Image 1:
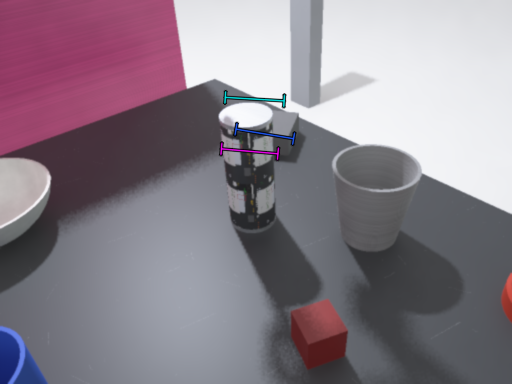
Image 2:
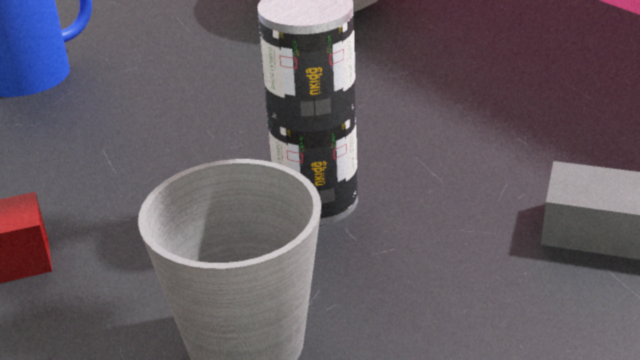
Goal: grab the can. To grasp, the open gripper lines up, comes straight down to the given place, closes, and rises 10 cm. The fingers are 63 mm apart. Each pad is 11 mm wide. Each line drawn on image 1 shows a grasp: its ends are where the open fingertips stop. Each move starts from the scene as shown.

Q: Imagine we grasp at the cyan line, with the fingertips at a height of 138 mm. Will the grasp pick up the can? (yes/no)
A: no

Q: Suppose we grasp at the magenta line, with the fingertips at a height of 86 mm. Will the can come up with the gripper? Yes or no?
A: Yes

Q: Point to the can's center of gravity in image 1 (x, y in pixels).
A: (249, 170)
